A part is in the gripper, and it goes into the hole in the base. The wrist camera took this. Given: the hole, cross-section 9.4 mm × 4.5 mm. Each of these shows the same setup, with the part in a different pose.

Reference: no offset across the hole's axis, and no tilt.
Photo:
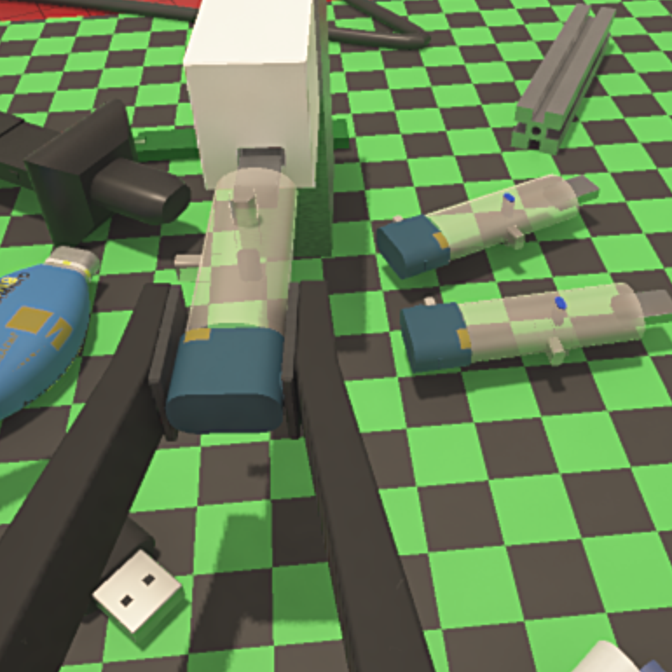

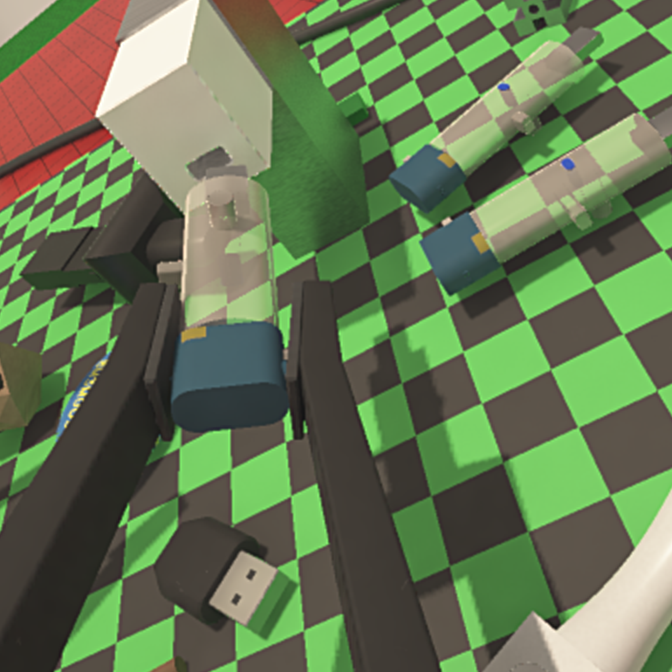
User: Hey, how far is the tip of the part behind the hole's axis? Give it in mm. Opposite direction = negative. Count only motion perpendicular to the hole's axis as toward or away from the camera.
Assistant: -3.3
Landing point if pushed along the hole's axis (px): (228, 153)

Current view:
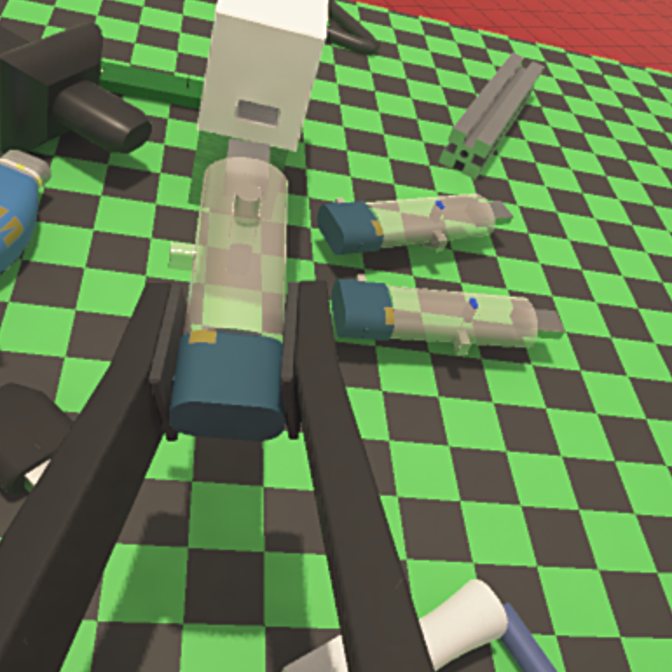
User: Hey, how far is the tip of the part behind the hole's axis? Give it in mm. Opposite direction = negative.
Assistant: -4.8
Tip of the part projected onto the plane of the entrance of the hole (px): (257, 94)

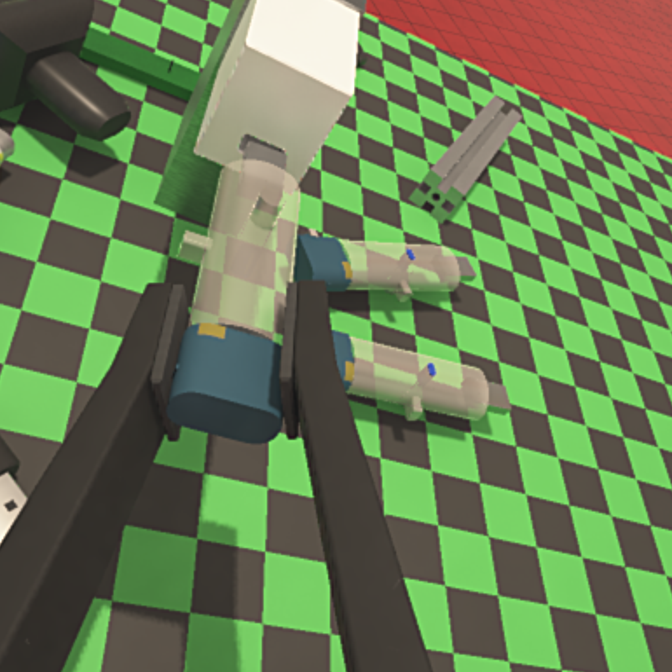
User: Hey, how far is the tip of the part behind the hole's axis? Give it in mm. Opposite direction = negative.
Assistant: -4.5
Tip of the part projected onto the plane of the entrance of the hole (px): (269, 134)
